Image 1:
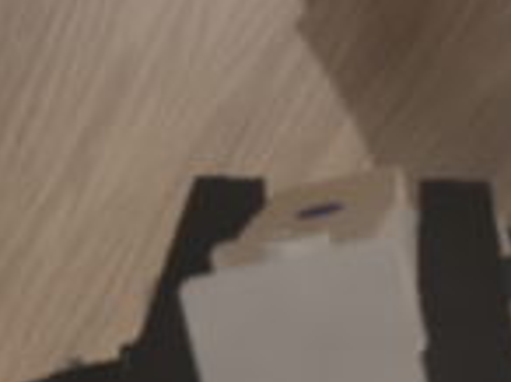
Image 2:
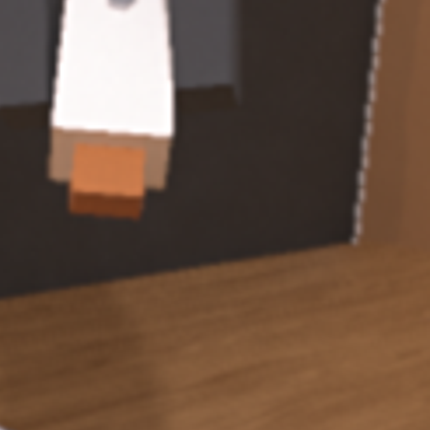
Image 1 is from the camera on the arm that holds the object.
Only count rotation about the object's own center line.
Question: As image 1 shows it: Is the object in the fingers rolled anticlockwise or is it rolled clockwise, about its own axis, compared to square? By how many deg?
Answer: 14° anticlockwise

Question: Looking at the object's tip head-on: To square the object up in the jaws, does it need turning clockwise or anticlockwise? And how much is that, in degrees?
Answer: 14° anticlockwise

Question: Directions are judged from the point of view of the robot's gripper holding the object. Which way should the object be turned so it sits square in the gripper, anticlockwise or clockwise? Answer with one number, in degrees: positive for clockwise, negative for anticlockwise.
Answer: 14

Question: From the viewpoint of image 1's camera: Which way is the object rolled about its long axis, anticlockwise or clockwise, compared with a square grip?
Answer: Anticlockwise
